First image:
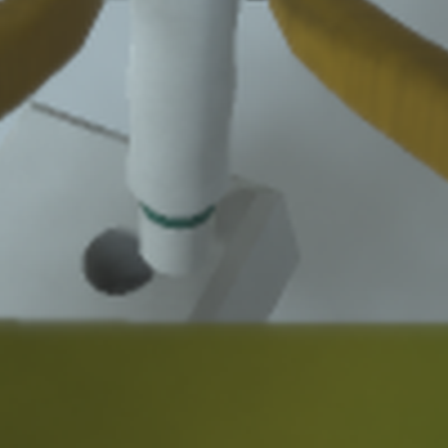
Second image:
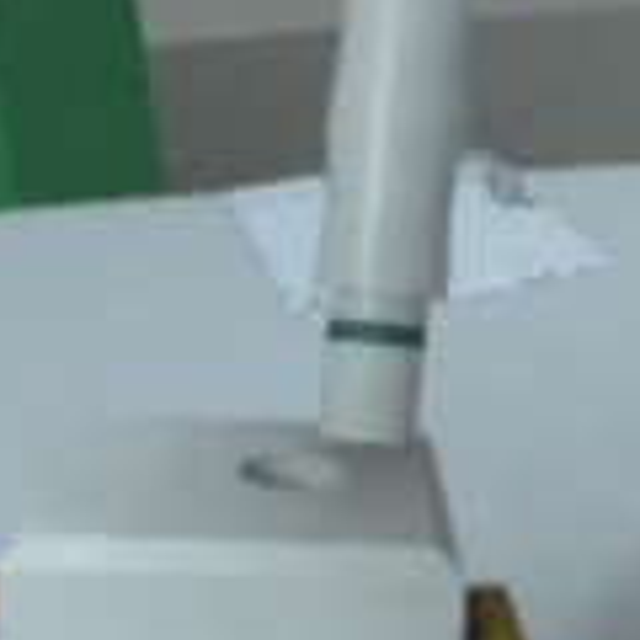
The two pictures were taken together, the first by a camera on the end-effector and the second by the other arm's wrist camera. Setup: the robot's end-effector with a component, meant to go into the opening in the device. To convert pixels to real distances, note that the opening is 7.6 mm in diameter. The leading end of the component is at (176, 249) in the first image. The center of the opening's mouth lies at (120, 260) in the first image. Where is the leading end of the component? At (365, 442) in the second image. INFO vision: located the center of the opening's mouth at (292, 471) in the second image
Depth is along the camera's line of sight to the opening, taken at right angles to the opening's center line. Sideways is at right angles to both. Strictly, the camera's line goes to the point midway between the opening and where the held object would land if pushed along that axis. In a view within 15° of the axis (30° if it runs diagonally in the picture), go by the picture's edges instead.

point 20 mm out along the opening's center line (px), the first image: (75, 156)
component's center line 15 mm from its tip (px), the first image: (180, 140)
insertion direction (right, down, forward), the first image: [0.14, 0.64, 0.75]
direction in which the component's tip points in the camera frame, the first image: [-0.05, 0.81, 0.59]
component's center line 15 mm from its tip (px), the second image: (386, 229)
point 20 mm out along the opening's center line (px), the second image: (304, 187)
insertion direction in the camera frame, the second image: [-0.05, 0.93, 0.37]
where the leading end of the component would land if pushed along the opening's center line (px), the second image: (364, 461)
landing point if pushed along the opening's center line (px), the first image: (179, 256)
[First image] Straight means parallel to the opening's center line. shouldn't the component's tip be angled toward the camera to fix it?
no
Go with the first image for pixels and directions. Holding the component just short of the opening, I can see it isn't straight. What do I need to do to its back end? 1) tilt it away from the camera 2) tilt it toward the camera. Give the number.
2
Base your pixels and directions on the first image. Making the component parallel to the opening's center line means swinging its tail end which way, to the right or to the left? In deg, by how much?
15 deg left
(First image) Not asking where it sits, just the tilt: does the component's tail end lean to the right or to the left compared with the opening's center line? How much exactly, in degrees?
15 deg right
